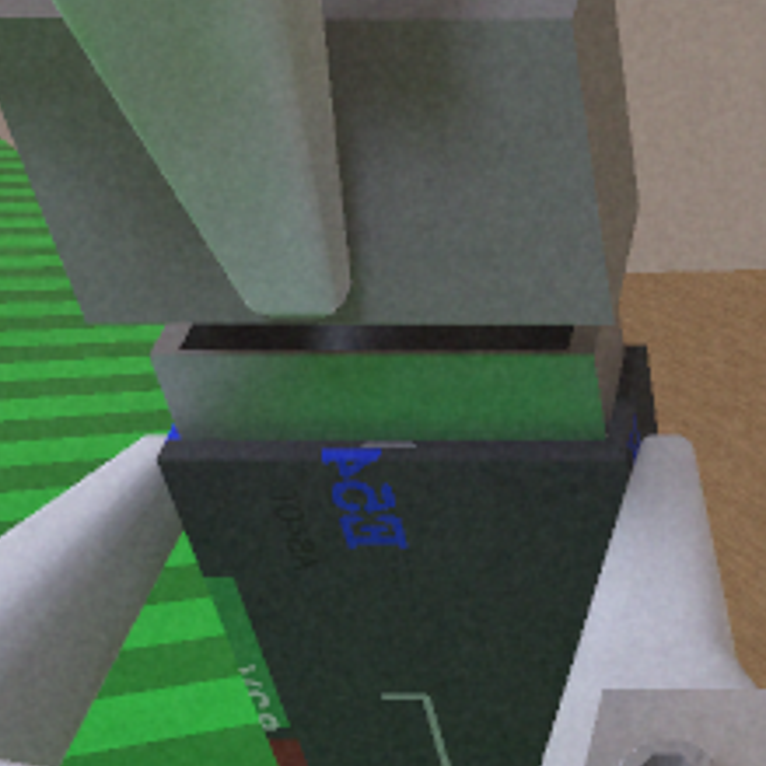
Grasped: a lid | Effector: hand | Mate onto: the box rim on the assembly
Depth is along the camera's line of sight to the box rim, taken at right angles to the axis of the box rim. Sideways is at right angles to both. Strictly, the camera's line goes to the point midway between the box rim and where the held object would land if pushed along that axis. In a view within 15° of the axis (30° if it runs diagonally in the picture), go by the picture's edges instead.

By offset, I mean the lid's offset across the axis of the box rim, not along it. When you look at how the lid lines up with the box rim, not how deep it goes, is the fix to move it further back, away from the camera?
Yes
